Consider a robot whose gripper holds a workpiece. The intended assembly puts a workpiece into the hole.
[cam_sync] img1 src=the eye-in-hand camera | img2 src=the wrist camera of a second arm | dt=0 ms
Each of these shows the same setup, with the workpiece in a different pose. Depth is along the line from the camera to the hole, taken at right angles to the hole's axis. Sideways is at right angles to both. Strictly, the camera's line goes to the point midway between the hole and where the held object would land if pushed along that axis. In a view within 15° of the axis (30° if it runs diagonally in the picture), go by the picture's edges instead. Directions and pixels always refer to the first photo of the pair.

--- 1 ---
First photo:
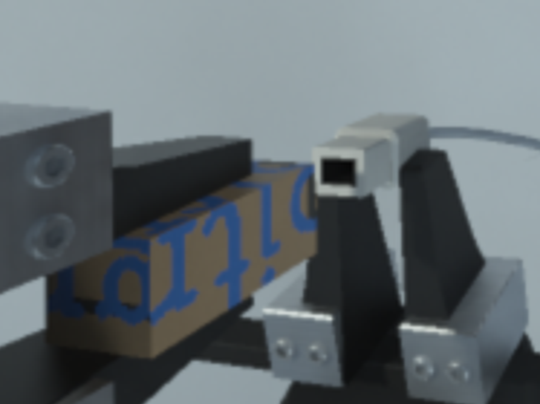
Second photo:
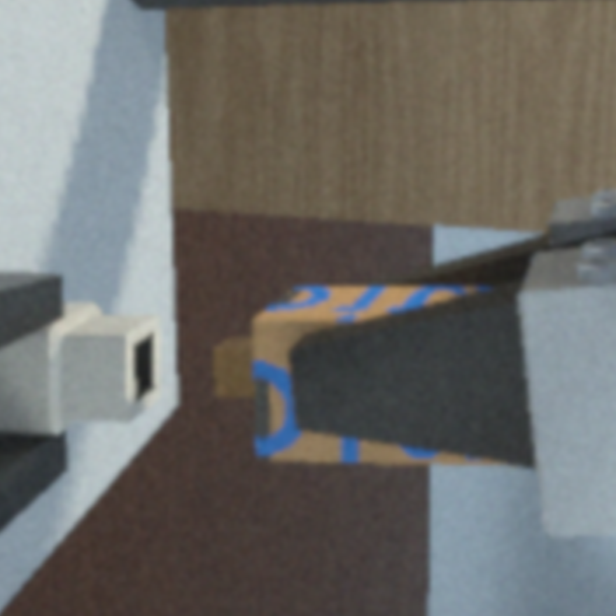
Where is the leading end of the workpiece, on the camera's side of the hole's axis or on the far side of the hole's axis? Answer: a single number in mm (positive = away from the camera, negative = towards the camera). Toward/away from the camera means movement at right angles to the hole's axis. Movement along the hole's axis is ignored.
0

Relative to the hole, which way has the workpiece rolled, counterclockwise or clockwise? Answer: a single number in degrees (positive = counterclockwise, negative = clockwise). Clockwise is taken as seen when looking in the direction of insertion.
0

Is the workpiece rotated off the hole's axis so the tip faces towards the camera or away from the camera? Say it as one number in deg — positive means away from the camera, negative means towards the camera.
0

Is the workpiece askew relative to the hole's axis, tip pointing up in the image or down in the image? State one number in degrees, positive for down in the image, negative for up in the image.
0

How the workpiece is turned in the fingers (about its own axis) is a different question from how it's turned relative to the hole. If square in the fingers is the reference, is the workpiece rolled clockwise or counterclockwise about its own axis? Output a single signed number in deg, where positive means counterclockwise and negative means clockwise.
0

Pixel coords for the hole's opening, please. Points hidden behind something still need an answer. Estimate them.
(338, 171)

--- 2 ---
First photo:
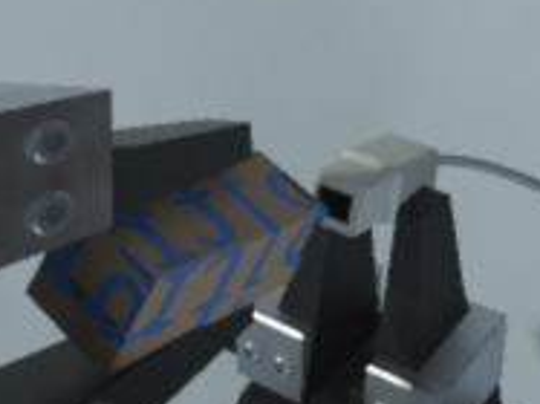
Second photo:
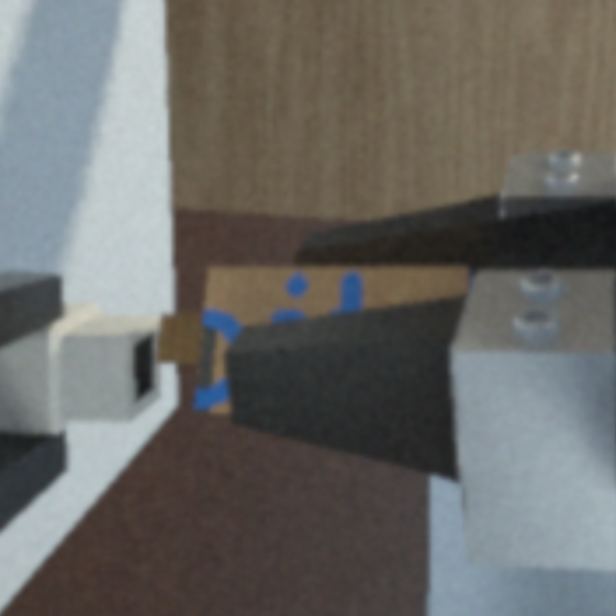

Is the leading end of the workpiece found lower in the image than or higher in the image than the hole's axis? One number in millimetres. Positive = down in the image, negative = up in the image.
-2

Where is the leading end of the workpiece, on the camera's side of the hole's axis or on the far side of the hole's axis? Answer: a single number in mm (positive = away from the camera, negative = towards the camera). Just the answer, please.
3

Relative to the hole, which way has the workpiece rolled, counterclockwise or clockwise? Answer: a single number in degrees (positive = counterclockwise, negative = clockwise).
-18

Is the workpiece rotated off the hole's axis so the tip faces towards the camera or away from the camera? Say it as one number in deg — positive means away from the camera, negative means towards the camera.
4

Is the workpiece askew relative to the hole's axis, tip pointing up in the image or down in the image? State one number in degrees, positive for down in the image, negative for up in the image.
3

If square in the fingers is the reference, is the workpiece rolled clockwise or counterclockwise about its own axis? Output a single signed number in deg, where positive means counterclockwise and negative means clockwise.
-31

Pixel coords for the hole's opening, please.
(333, 203)

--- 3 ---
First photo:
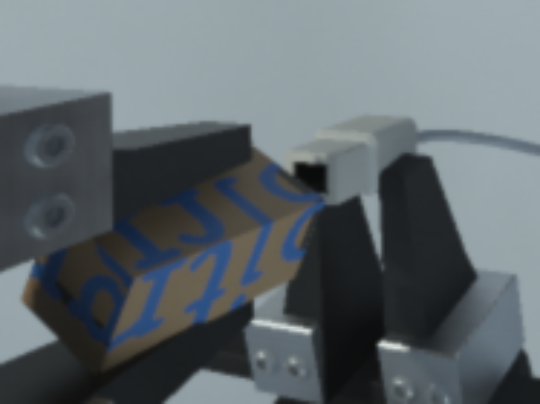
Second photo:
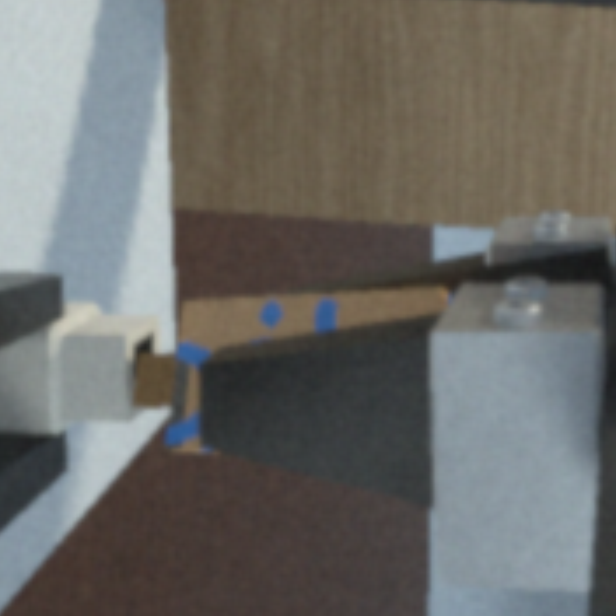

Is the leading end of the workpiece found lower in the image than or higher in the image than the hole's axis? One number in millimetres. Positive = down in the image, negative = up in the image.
3

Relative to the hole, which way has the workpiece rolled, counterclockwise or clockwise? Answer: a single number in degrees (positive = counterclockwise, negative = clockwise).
-26

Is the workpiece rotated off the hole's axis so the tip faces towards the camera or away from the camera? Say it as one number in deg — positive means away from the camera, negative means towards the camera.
-2

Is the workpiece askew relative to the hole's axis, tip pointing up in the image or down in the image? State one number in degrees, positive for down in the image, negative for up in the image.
3

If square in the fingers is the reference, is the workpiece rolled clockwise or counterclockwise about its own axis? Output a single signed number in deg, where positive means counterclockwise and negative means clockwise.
-26

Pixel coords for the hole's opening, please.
(310, 177)

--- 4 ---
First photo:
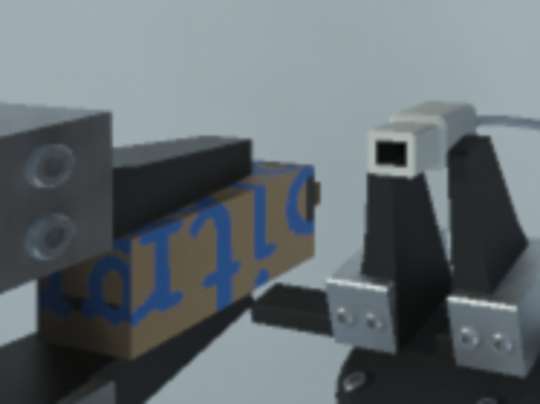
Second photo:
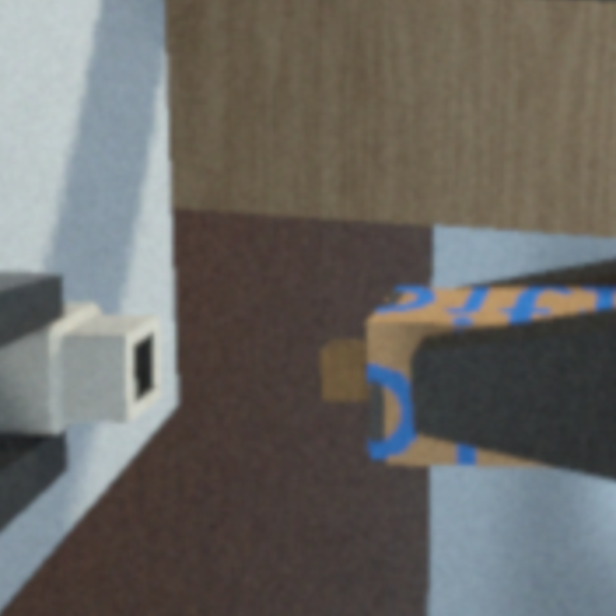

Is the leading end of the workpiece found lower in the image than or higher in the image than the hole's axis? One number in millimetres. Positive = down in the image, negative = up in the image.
0

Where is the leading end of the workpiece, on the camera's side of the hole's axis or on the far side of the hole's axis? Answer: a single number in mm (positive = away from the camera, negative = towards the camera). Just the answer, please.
0

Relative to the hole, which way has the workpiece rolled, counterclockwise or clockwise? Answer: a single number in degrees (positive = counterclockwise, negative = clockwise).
0

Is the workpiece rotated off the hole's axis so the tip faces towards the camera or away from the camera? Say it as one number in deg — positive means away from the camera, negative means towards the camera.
0

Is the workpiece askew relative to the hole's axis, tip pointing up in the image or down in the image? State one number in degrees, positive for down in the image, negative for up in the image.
0

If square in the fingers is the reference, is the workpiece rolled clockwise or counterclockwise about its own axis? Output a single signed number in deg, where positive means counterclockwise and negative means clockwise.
0

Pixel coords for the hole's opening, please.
(390, 153)
